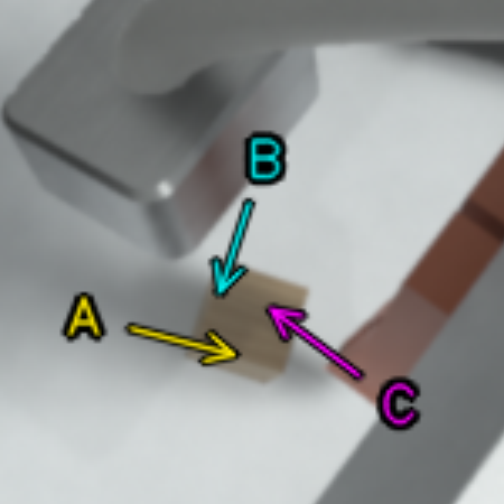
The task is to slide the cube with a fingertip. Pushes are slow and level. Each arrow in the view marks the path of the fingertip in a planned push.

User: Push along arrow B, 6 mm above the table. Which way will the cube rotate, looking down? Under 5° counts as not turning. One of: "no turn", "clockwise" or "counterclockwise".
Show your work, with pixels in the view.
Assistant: The push goes from [249, 202] to [220, 291].
In the view, it goes mostly down.
The center of mass is at [244, 324]. Projected to the push's height, it's at [240, 328].
The push's line passes left of the center of mass.
Pushing down, left of the center of mass, turns it counterclockwise.
Answer: counterclockwise
